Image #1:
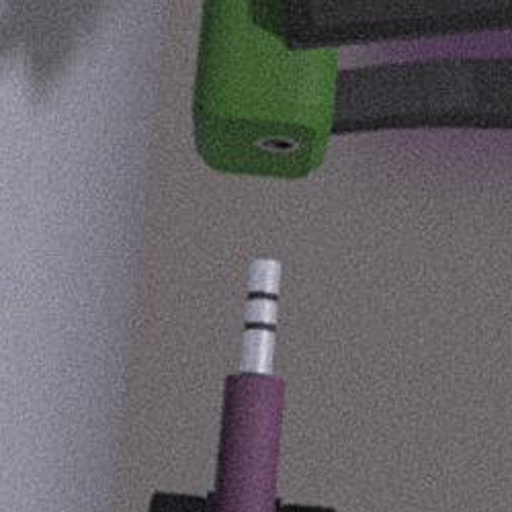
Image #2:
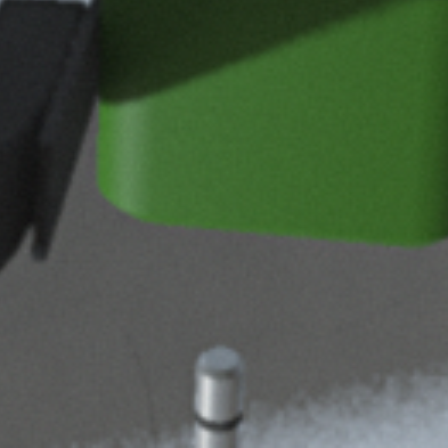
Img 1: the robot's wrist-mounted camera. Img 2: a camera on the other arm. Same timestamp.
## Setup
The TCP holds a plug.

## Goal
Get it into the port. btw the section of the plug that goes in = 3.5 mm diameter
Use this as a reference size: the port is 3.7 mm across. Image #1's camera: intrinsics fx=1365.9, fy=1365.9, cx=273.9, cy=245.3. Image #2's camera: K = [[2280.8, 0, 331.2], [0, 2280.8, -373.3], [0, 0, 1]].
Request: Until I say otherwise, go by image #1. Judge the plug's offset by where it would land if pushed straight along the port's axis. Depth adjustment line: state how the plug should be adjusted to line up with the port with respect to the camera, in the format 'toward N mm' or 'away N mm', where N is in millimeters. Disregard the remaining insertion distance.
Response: away 1.3 mm
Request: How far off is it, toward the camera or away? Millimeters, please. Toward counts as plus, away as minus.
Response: +1.3 mm
